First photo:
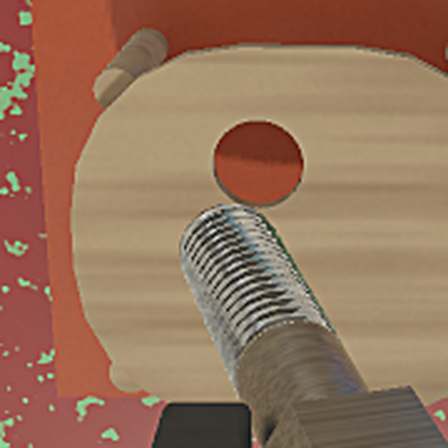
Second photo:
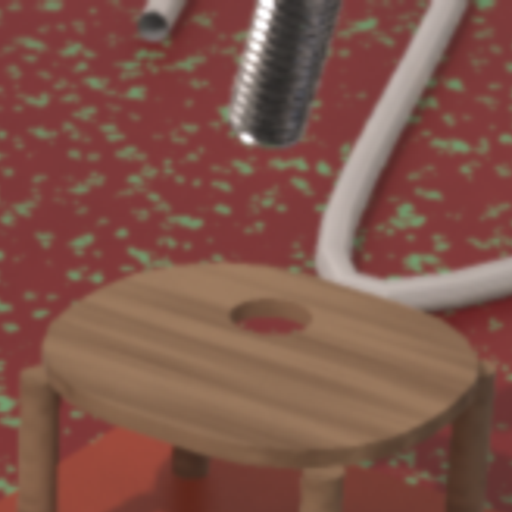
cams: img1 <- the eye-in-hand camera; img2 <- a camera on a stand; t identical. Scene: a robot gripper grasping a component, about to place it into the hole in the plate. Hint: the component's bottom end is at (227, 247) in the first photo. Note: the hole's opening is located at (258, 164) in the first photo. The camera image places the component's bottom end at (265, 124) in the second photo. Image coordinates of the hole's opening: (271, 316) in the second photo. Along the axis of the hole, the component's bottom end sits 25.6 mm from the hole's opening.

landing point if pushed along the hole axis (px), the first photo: (247, 178)
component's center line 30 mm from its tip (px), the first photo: (306, 401)
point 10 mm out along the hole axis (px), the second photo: (275, 242)
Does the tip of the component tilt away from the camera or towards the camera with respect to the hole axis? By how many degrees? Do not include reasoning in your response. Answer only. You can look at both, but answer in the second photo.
away, 16 deg
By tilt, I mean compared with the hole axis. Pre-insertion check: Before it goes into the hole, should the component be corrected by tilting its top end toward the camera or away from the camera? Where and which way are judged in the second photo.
Its top end should be tilted 16° away from the camera.
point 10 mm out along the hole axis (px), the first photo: (251, 188)
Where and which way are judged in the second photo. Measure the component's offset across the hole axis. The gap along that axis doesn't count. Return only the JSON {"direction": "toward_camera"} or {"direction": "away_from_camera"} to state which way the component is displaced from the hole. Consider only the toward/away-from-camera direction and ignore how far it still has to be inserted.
{"direction": "toward_camera"}
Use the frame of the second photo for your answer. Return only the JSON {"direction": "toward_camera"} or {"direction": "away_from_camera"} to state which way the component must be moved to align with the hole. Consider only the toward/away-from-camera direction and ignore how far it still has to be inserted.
{"direction": "away_from_camera"}
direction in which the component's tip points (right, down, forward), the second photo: [-0.17, 0.61, 0.77]
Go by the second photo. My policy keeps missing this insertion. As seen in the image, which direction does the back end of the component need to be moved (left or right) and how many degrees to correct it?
Left, 10 degrees
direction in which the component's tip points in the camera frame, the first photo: [-0.33, -0.43, 0.84]
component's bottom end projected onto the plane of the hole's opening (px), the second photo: (255, 318)
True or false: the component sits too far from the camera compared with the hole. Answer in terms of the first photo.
True
